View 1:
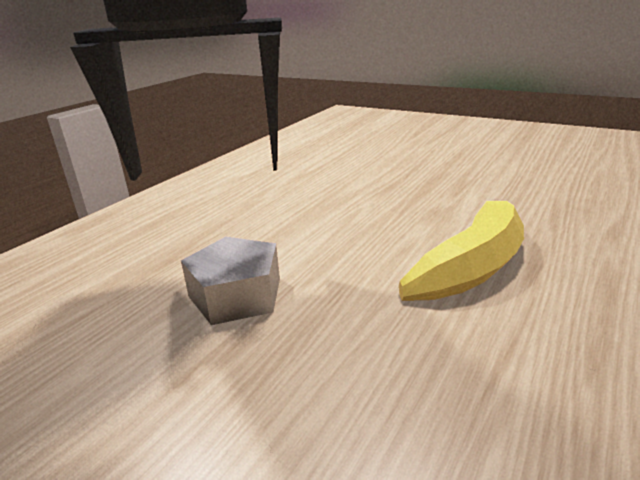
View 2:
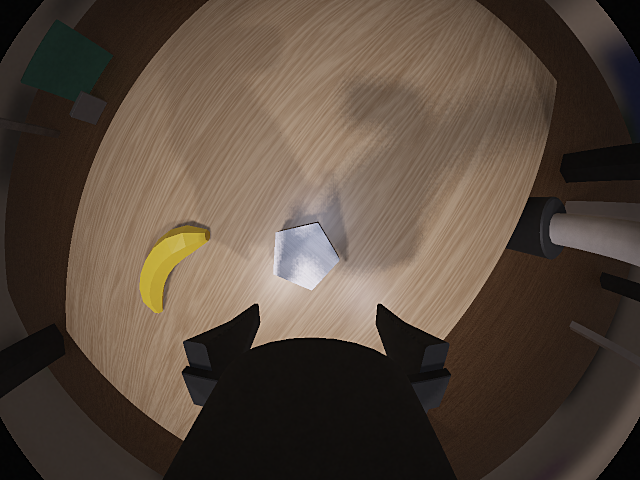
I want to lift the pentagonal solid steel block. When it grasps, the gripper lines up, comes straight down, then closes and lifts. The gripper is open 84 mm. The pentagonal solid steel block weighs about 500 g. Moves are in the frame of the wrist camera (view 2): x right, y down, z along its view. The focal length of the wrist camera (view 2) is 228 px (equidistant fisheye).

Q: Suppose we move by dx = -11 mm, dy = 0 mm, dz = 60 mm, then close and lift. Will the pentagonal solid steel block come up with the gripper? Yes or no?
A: No
